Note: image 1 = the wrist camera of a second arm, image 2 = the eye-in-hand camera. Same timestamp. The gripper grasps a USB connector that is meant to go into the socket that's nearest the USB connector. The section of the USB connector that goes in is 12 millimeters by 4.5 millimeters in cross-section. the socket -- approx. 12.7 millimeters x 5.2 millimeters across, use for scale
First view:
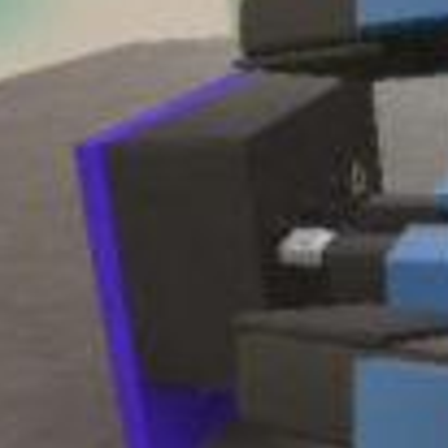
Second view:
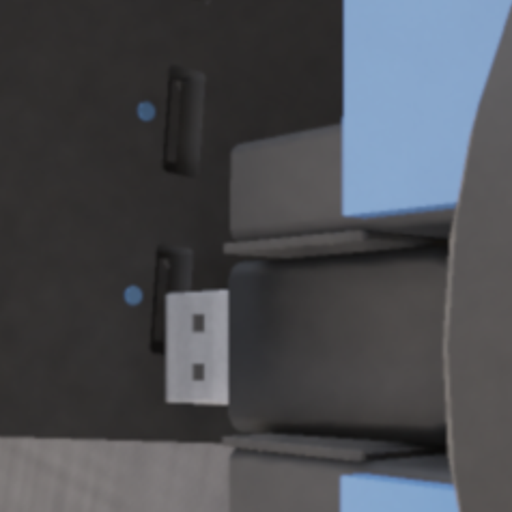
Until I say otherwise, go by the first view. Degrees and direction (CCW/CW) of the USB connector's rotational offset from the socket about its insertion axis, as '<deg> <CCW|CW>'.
4 CCW

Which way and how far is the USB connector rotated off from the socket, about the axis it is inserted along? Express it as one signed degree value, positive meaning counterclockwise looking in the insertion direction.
+4°

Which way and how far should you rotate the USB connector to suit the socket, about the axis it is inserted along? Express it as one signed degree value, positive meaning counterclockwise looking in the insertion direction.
-4°

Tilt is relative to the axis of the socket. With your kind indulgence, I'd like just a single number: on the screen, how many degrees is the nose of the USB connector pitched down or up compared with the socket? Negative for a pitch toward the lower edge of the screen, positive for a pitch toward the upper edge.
+3°

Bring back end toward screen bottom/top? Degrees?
Toward screen top, 3°

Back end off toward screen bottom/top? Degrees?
Toward screen bottom, 3°

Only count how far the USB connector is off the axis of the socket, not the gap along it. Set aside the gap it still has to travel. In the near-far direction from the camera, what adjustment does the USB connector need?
Move it farther from the camera.

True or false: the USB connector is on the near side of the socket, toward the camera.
True

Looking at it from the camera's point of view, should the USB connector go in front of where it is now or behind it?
behind

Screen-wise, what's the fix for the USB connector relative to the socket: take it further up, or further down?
Take it further up on the screen.
